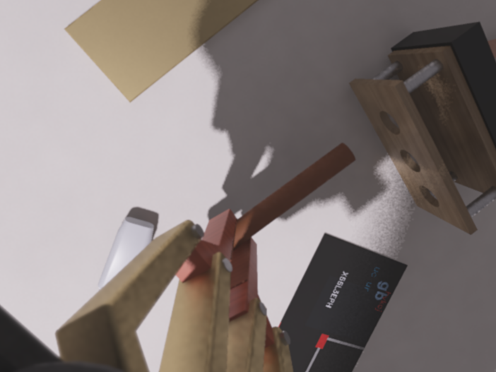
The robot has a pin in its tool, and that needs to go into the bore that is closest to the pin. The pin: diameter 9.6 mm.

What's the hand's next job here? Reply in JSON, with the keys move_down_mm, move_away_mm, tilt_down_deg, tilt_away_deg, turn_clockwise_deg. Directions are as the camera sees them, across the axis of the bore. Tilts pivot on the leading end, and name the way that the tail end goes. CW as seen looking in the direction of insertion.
{"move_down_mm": 0.5, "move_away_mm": -0.8, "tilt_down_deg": 0, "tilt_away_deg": 0, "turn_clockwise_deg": 0}
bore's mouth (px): (389, 122)
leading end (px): (348, 151)
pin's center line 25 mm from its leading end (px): (301, 186)
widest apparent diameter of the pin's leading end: 22 px
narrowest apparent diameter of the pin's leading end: 6 px
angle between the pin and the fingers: 73.2°
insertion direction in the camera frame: [0.81, -0.58, 0.07]
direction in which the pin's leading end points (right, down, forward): [0.81, -0.58, 0.07]
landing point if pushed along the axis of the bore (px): (388, 122)
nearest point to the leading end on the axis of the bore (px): (349, 152)
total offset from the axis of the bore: 1.0 mm
